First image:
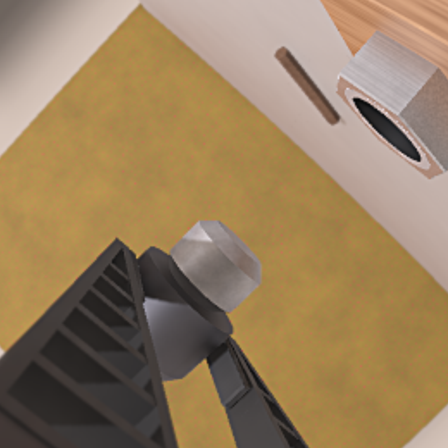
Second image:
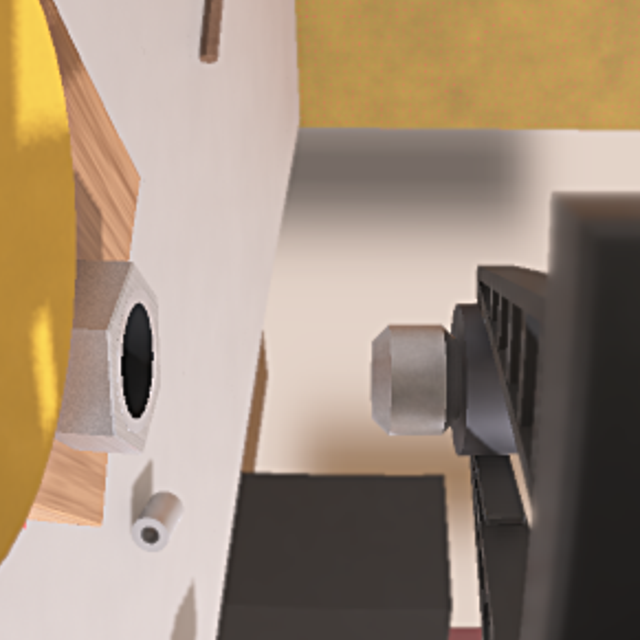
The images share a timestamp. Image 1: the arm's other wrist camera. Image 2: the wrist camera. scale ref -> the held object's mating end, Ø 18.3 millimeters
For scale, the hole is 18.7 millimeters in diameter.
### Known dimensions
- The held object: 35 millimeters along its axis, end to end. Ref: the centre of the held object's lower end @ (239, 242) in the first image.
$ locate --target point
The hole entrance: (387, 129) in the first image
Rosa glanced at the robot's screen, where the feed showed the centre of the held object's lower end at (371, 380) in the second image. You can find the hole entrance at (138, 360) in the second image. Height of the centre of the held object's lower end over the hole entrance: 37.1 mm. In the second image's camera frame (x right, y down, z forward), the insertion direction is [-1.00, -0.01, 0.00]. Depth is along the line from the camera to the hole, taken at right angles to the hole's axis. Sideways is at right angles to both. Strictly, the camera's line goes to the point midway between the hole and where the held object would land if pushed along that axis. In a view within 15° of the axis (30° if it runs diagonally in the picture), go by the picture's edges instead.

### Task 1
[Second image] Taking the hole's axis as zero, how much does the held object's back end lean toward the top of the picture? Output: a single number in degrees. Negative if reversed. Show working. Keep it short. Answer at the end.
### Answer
Tip at (371, 380)
20 mm back along its center line: (493, 379)
If it were straight, that would be at (493, 379)
The difference has a component of 0.7 px toward the top of the picture
At about 6.04 px/mm, that's 0.7 / 6.04 = 0.1 mm
Its back end leans asin(0.1 / 20) = 0° that way
Final answer: 0
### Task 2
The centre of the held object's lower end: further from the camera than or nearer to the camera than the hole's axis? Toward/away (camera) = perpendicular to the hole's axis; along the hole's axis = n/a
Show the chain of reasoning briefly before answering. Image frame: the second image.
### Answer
The second image: tip at (371, 380), hole at (138, 360)
The first image: tip at (239, 242), hole at (387, 129)
Let g be the gap along the axis, d the offset away from the second image's camera, and s the offset downward in the second image
s ≈ 2.1 mm
In the second image it looks 37.7 mm out along the axis: 0.96 g + 0.28 d = 37.7
In the first image it looks -6.5 mm across the axis (down is positive): -0.7 d - 0.71 s = -6.5
Solving: g = 37.2 mm, d = 7.2 mm
Final answer: further
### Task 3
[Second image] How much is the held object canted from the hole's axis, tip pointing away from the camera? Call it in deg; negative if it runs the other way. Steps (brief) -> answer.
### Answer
If it were straight, the held object would be seen about 89° from end-on
It's seen about 91° from end-on
Its back end leans 91 - 89 = 2° further from the camera, so its tip points nearer to the camera
Final answer: -2
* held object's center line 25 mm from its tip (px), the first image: (154, 324)
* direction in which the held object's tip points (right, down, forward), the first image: [0.68, -0.72, -0.16]
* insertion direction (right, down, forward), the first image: [0.67, -0.73, -0.13]
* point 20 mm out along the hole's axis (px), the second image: (261, 365)
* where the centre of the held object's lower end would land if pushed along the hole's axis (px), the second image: (149, 373)
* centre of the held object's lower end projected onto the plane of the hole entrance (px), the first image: (361, 110)
